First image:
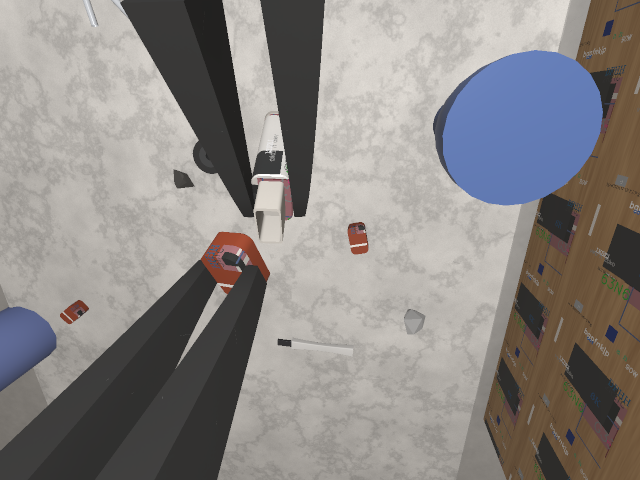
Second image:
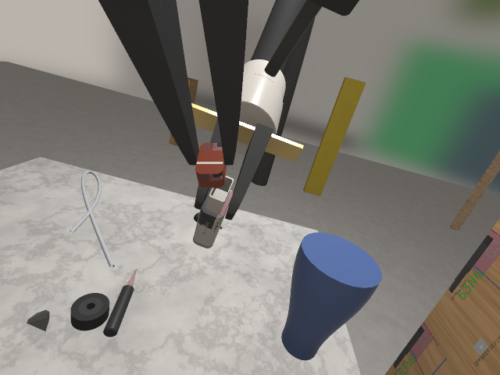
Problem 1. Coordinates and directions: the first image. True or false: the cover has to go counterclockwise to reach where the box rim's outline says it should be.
False.
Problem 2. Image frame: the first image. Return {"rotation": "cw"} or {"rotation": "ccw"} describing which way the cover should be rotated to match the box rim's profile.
{"rotation": "cw"}
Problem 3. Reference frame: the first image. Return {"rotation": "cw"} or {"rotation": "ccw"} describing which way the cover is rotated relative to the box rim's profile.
{"rotation": "ccw"}
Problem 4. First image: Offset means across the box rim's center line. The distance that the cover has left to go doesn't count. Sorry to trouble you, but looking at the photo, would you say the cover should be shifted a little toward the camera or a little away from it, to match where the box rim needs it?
toward
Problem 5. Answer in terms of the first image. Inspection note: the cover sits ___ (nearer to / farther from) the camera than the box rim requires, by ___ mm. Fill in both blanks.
Farther from, 3.6 mm
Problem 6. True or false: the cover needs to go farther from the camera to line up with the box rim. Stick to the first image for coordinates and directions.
False
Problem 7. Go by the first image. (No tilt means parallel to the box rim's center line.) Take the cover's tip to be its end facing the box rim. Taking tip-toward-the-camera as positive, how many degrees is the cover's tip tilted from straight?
5 degrees
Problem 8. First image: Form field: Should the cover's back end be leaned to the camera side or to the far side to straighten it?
The back end should be leaned 5° to the camera side.
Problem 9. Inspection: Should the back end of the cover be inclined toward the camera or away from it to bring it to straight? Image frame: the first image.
The back end should be inclined 5° toward the camera.
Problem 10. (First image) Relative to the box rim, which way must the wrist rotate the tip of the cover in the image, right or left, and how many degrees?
Left, 16 degrees
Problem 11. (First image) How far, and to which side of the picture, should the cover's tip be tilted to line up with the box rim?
16° to the left
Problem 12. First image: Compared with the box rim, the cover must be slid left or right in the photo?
Right
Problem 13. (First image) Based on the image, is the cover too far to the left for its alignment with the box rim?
Yes
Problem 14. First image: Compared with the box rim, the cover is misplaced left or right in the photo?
Left
